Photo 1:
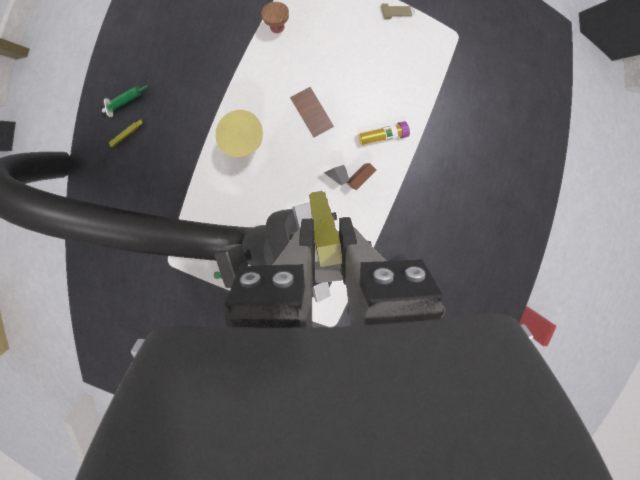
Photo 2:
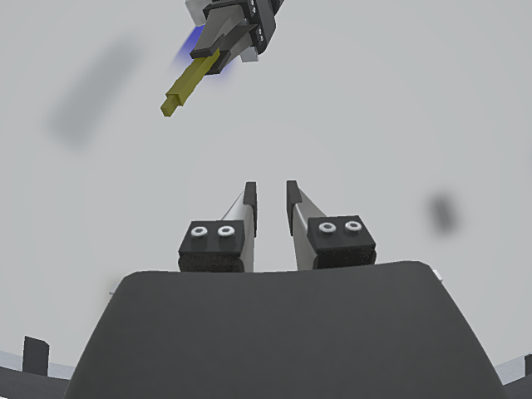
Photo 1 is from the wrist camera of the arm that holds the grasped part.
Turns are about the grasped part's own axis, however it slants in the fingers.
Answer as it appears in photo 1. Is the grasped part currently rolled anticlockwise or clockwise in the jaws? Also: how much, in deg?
7° anticlockwise
